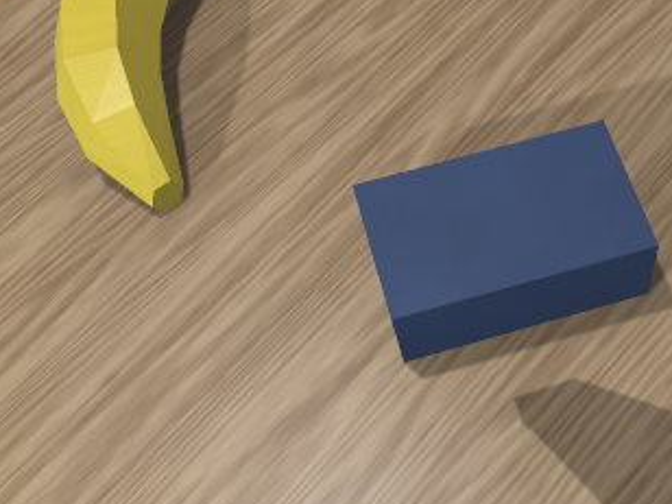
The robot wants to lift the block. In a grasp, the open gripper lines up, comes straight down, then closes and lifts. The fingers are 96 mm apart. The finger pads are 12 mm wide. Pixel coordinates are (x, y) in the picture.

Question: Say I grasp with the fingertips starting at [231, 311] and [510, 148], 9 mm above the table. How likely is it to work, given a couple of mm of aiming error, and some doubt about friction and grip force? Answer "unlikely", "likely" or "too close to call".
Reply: unlikely
